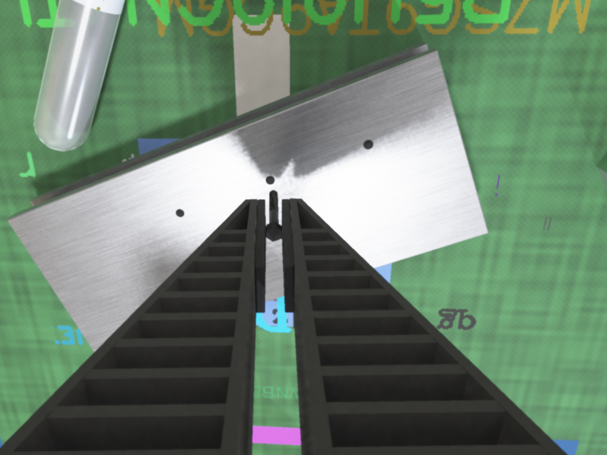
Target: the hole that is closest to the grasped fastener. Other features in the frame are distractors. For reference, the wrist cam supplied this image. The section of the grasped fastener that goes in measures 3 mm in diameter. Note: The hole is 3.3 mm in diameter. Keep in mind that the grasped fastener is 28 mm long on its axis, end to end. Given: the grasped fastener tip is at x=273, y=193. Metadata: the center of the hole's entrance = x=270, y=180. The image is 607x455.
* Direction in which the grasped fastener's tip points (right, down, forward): [-0.01, -0.44, 0.90]

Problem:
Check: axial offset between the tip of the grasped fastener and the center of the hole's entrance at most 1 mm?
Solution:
No
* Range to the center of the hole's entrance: 17.9 cm
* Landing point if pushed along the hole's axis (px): x=275, y=182
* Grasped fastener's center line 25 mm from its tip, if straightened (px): x=266, y=227
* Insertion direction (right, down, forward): [0.08, -0.41, 0.91]

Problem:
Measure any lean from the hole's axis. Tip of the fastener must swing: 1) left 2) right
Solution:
2

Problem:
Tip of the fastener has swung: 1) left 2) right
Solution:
1

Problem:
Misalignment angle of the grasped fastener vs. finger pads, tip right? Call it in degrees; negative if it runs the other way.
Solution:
0.0
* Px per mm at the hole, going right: 2.9

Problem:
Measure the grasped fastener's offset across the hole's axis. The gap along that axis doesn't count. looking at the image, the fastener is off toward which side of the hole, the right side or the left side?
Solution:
the right side
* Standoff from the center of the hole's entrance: 10 mm

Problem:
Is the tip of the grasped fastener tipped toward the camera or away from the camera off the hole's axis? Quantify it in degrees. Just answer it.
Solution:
Toward, 0.8°
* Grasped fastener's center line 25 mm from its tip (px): x=273, y=229
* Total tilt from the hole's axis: 5.2°
